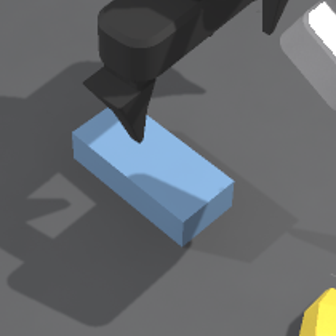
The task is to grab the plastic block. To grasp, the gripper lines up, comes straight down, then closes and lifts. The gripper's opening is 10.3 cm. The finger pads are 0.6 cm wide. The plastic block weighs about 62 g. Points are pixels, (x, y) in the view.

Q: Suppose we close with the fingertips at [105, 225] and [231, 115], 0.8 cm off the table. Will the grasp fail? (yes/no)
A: no
